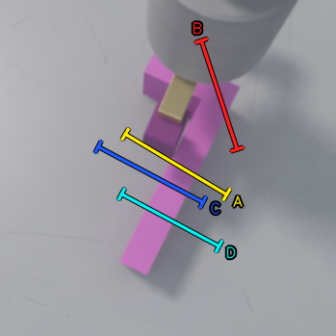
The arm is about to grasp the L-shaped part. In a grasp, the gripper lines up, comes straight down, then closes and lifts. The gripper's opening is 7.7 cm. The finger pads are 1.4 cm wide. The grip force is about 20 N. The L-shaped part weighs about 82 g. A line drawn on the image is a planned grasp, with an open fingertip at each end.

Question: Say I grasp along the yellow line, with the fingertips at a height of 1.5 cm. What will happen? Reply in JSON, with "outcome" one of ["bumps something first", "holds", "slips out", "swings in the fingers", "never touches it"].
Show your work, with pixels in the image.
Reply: Open fingertips: [125, 134] and [226, 194]
Way in: clear.
The fingers overlap it by 1.5 cm from their tips.
Width at the pads: 1.8 cm
Once gripped, the pads press on it head-on.
Weight: about 82 g
Center of mass: [177, 155], 0.9 cm horizontally from the middle of where it's gripped
The pads can hold that.
Answer: {"outcome": "holds"}
